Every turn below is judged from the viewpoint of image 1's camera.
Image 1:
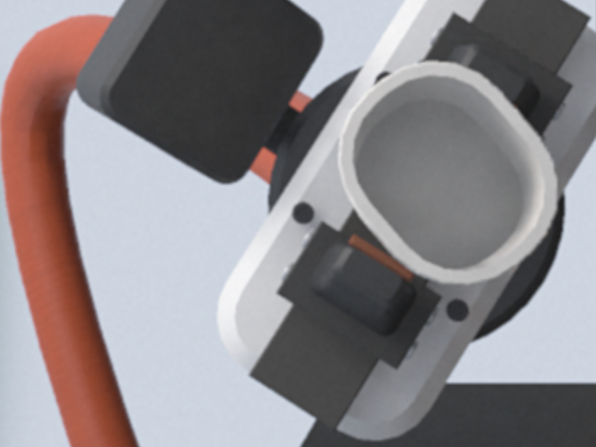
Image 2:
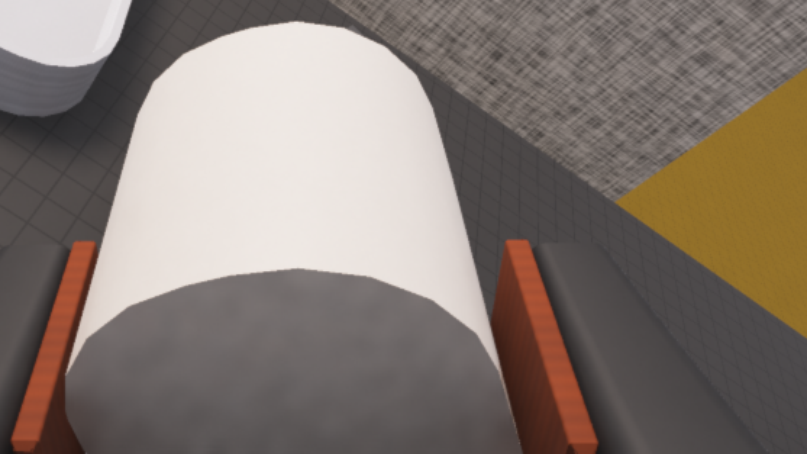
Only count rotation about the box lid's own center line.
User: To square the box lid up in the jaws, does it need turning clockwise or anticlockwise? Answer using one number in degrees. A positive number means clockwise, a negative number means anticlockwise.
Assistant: -17
